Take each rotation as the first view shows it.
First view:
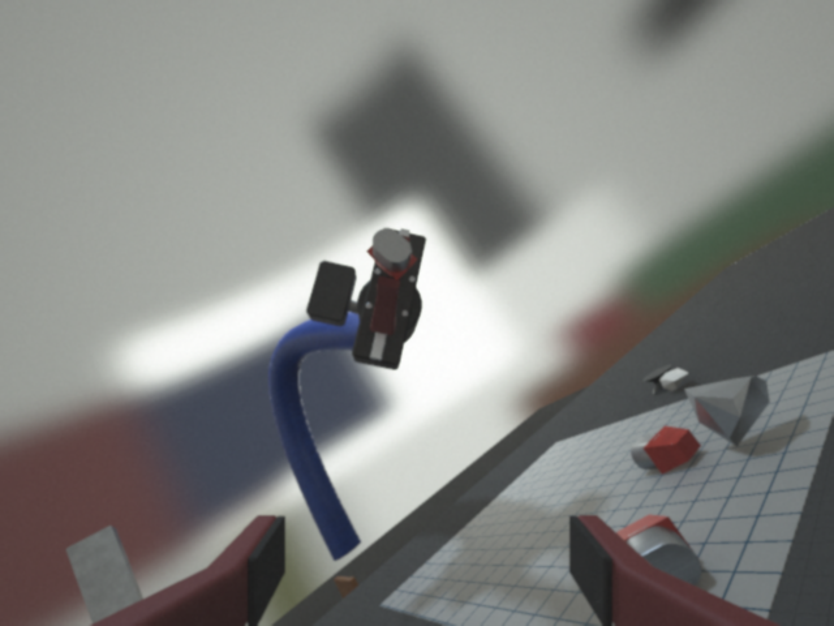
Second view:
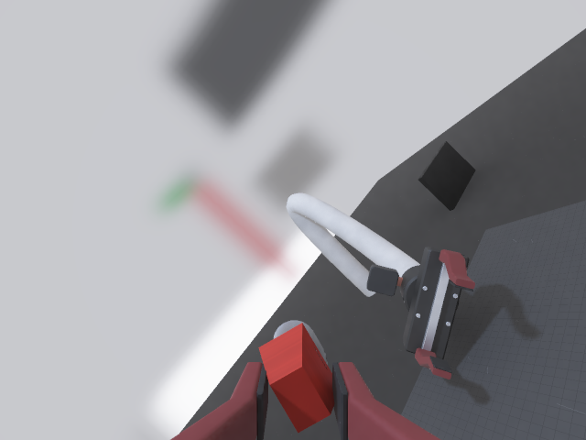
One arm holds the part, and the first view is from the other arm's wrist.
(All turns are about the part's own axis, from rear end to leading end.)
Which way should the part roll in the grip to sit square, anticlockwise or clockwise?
Anticlockwise
